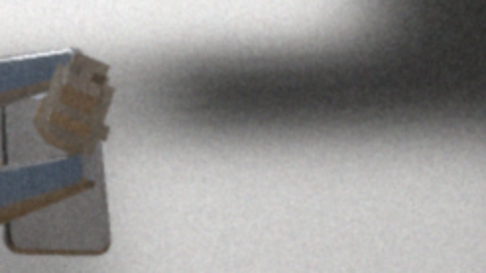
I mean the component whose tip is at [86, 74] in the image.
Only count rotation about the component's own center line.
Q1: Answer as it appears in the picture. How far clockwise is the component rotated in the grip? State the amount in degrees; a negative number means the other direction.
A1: 25

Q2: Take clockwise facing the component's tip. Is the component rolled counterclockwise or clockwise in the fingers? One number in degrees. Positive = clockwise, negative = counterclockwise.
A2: 25

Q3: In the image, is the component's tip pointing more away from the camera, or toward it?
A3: toward
